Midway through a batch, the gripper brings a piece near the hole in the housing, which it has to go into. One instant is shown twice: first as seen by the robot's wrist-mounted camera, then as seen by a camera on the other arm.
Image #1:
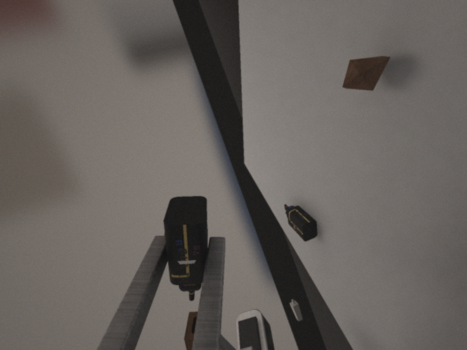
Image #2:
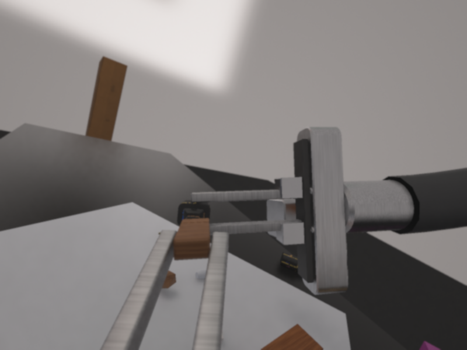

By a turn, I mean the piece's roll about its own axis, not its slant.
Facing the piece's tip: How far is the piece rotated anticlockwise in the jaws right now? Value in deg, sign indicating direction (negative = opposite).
-6
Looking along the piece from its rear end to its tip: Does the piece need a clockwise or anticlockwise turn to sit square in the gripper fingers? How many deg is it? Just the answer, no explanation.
Clockwise, 6°
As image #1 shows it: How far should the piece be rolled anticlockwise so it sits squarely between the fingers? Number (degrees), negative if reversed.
-6
